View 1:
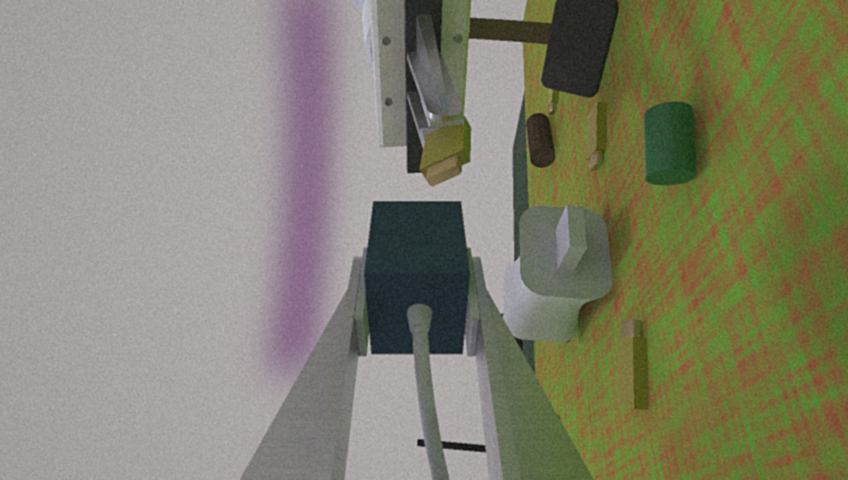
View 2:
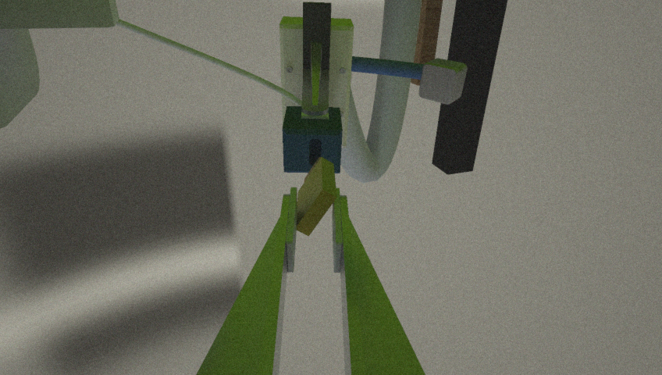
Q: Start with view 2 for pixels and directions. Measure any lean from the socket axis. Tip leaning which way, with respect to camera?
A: Away from the camera.
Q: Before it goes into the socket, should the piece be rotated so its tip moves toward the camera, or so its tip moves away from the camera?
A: It should be rotated so its tip moves toward the camera.
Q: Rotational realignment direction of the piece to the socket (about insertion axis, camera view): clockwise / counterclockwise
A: counterclockwise
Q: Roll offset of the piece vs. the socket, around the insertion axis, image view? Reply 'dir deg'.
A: cw 31
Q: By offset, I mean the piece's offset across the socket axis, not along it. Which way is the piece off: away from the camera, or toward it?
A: toward
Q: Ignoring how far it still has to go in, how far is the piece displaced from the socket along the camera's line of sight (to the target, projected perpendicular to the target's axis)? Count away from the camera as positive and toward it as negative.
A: -9.4 mm
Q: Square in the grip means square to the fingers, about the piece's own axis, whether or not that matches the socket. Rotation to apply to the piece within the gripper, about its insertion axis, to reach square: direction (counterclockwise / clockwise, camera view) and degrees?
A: counterclockwise, 31°
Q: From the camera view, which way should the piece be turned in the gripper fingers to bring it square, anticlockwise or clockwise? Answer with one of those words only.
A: anticlockwise
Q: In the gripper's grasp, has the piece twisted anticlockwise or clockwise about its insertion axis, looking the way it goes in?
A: Clockwise
